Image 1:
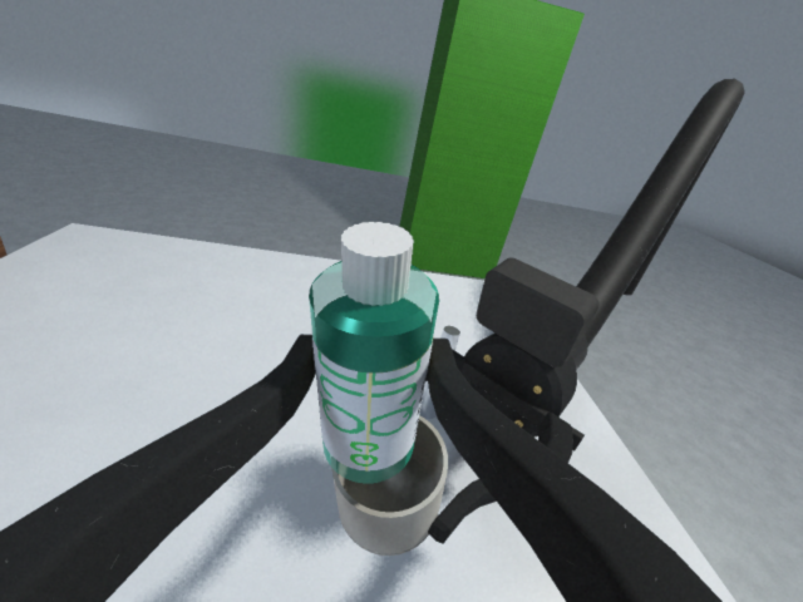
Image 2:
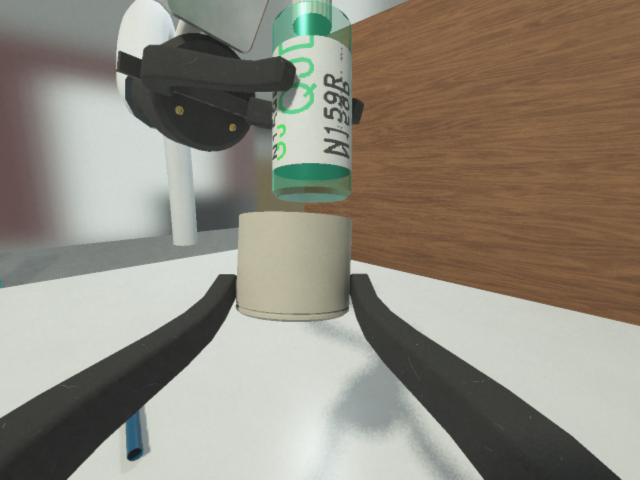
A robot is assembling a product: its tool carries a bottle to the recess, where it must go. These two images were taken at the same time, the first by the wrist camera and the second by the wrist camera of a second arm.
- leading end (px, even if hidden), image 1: (368, 442)
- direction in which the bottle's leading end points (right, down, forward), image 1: [-0.07, 0.78, 0.62]
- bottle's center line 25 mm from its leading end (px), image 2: (312, 132)
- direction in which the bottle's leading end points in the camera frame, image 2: [0.00, 1.00, 0.02]
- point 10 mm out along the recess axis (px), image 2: (297, 191)
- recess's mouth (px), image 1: (390, 456)
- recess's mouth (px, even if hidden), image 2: (296, 218)
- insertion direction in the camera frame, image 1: [-0.03, 0.78, 0.63]
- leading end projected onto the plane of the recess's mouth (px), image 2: (311, 220)
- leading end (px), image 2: (311, 198)
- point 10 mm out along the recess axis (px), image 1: (390, 440)
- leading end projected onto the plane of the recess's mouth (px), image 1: (369, 455)

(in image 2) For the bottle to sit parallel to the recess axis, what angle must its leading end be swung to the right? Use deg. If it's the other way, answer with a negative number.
-2

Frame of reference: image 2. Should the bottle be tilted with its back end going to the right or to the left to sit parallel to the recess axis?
right
